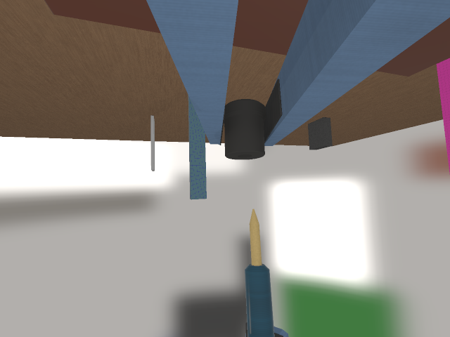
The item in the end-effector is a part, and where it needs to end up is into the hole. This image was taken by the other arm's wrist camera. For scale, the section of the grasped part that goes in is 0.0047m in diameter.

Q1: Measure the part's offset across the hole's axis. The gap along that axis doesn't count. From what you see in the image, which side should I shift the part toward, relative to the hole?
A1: The left
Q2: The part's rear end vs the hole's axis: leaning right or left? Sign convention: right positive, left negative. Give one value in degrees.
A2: +1
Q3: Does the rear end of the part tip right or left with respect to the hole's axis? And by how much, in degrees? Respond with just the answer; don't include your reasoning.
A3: 1 deg right
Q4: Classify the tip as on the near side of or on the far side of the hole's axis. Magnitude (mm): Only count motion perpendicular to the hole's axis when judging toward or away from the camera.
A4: Can't tell exactly from this view: somewhere between 4.0 mm to the near side and 7.0 mm to the far side. A closer look or another angle would help.
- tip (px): (253, 208)
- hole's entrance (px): (244, 156)
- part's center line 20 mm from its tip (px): (256, 253)
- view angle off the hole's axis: 78 deg
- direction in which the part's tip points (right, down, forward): [-0.02, -0.96, 0.27]
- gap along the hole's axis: 26.9 mm
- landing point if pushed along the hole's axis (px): (251, 154)
